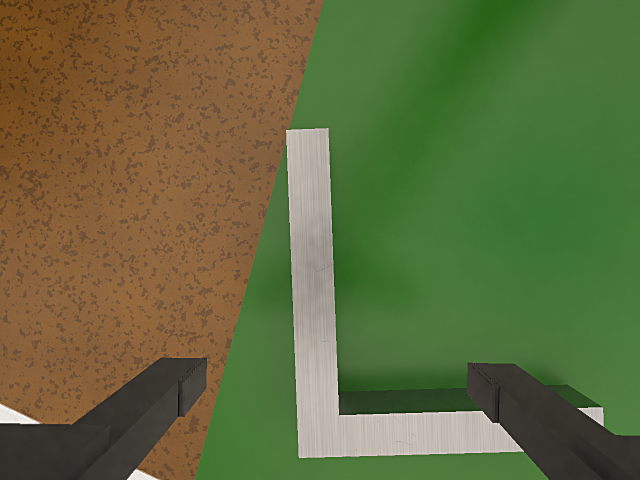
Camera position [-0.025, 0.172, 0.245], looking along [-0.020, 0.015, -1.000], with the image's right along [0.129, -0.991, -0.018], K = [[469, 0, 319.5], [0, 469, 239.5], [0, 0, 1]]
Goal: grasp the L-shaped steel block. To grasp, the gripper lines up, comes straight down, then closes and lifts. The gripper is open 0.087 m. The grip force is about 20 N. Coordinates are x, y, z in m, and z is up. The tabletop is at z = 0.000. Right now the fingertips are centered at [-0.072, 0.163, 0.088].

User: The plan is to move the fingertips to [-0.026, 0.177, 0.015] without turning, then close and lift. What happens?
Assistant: It swings in the fingers, since they grip too far from its center of mass.

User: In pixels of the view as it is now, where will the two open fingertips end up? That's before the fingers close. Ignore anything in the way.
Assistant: [229, 230] and [406, 232]

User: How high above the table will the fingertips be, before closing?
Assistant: 0.015 m

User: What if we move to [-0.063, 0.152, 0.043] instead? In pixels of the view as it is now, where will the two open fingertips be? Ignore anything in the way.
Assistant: [263, 322] and [465, 325]

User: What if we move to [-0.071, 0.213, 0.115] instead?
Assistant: [5, 374] and [315, 380]

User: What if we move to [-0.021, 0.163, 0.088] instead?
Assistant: [225, 223] and [487, 226]

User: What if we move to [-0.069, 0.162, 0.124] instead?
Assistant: [177, 403] and [515, 409]
